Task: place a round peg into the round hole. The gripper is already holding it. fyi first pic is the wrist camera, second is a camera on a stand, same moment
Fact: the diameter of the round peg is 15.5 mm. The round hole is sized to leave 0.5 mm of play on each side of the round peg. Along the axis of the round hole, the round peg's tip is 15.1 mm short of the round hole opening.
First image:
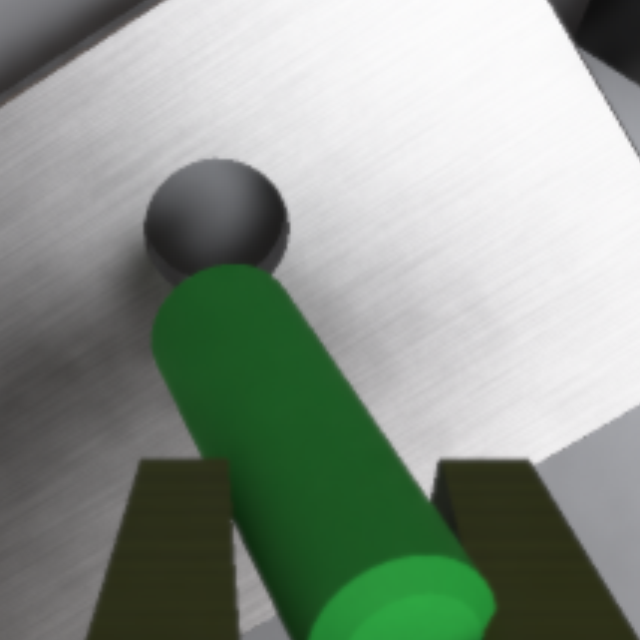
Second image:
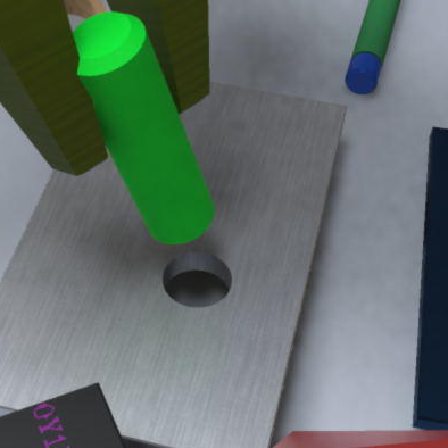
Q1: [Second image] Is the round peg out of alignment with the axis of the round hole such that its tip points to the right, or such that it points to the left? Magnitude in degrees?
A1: 16 degrees right
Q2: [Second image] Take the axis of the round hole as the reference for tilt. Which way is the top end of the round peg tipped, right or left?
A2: It's tipped left.
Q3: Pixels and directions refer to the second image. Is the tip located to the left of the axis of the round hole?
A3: yes
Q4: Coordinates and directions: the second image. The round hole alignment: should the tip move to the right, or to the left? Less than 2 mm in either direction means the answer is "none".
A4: right
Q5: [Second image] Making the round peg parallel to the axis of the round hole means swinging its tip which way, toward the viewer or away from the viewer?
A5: toward
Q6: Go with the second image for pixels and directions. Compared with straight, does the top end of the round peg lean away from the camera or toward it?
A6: toward
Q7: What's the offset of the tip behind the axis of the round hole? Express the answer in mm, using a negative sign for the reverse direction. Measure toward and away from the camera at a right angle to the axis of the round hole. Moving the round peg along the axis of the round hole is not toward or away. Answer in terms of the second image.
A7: 4.4
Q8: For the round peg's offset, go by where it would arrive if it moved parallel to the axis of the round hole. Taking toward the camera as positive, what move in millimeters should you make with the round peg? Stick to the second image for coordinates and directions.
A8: 4.4 mm
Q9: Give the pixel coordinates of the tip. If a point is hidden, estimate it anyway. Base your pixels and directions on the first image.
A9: (218, 322)
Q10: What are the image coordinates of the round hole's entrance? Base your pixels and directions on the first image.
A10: (216, 229)
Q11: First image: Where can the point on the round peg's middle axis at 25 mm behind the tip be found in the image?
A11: (294, 453)
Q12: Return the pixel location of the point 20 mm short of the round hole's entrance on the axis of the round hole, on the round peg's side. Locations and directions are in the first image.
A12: (226, 284)
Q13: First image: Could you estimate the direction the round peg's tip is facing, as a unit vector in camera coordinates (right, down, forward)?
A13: [-0.23, -0.41, 0.88]
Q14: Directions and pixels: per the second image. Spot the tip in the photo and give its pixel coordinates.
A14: (183, 221)
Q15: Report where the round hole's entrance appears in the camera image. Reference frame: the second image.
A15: (197, 279)
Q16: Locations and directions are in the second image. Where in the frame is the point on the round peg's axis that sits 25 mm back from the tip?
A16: (148, 145)
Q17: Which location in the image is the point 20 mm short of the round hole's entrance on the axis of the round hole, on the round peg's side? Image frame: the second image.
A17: (199, 222)
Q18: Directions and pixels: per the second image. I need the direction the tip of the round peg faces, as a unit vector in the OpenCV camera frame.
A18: [0.28, 0.50, 0.82]
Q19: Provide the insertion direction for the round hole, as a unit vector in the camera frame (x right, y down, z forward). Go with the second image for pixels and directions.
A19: [0.00, 0.55, 0.83]
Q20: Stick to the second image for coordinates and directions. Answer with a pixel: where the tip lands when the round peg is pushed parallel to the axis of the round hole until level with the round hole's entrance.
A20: (182, 264)
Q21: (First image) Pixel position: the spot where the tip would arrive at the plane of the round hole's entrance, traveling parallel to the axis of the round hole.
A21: (211, 277)
